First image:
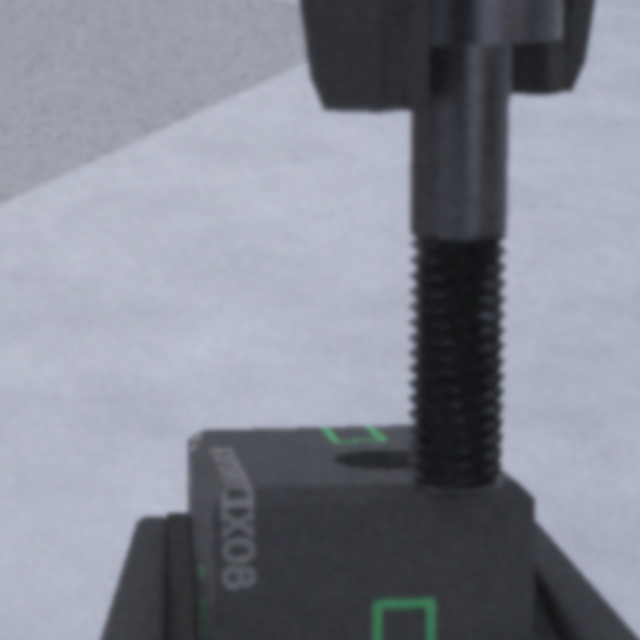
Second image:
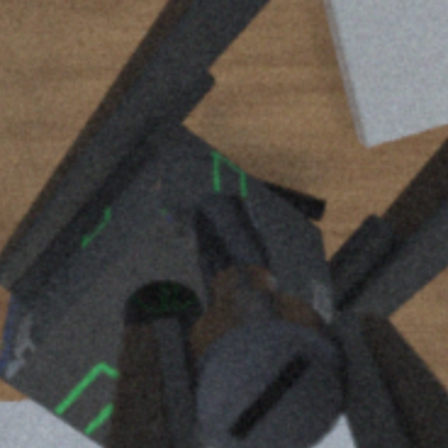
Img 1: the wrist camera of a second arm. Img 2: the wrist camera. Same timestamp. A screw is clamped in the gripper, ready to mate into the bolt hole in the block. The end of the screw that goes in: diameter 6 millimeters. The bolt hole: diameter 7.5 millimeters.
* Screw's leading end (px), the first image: (455, 484)
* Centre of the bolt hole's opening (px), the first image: (387, 459)
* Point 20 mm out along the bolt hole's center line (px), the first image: (389, 165)
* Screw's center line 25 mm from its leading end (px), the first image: (460, 74)
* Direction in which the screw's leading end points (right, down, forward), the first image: [0.03, 0.96, 0.27]
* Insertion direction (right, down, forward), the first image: [0.01, 0.98, 0.18]
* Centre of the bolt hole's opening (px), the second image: (164, 316)
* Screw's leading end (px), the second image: (223, 219)
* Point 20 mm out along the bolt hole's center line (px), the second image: (161, 438)
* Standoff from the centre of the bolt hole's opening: 0.4 mm
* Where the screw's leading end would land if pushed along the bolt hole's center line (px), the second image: (222, 217)
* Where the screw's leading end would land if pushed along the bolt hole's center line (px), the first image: (454, 490)
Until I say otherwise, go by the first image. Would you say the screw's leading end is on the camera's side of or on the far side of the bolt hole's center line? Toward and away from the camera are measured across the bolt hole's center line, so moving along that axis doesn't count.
Camera's side
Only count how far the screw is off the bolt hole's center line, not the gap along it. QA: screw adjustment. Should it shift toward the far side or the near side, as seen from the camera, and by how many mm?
Far side, 10.3 mm
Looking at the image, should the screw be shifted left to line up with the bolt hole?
Yes
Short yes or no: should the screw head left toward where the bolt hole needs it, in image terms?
Yes
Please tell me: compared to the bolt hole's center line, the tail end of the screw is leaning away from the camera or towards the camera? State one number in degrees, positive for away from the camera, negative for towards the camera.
-6
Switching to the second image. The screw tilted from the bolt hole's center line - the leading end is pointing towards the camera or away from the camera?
Away
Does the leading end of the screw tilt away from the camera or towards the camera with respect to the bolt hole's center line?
Away
